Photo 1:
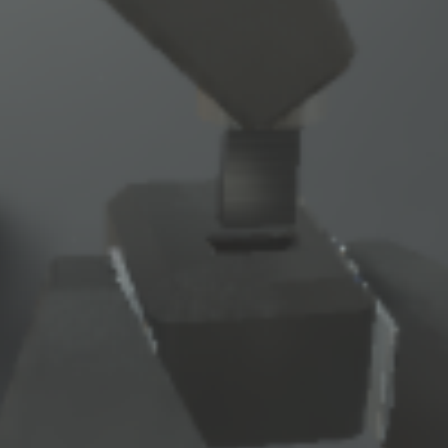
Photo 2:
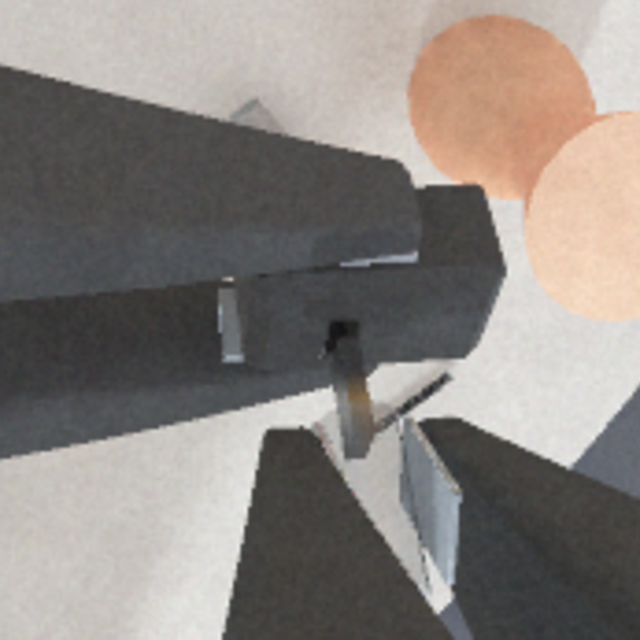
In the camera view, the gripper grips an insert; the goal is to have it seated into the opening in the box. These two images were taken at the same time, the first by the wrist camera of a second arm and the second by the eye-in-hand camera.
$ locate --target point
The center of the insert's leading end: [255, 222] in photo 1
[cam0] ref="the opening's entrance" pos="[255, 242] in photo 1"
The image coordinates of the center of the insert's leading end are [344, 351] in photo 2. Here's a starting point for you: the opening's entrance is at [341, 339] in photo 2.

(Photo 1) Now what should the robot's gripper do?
It's lined up and straight, so guide it straight in.
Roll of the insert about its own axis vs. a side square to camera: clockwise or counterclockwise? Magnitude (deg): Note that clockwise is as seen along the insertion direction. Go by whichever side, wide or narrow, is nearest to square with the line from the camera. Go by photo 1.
Can't tell exactly from this view: somewhere between 7 degrees clockwise and 22 degrees counterclockwise. A closer look or another angle would help.
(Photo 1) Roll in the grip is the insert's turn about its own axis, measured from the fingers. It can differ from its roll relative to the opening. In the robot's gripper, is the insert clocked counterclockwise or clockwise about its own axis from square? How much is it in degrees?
0 degrees
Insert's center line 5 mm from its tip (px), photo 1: [258, 174]
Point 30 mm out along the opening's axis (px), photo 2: [375, 544]
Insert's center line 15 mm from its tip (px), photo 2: [361, 451]
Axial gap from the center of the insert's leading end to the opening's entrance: 2.1 mm
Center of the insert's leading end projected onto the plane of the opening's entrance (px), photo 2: [342, 338]
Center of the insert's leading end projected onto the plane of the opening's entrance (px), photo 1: [254, 242]
